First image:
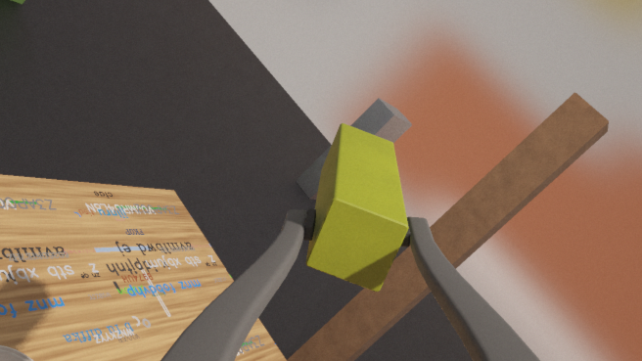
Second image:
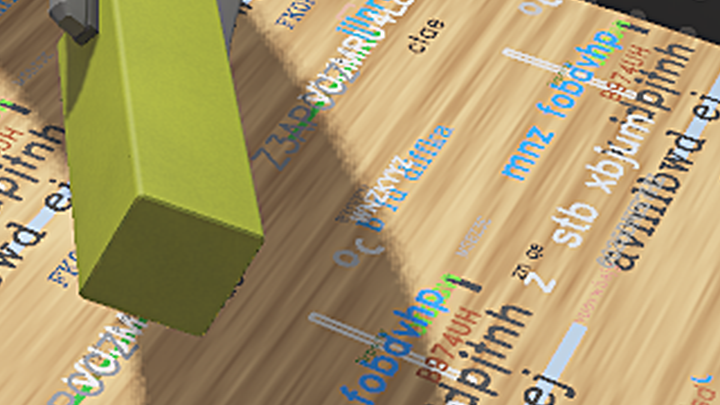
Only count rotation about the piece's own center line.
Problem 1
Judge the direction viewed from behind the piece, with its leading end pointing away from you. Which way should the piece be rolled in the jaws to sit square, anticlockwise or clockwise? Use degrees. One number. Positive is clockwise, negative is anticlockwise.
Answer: -18.7
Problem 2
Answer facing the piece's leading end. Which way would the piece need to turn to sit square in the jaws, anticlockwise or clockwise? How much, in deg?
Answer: Clockwise, 18.7°
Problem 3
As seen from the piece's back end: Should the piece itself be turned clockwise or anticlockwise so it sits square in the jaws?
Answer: Anticlockwise
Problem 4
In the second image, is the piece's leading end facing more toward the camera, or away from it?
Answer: Toward
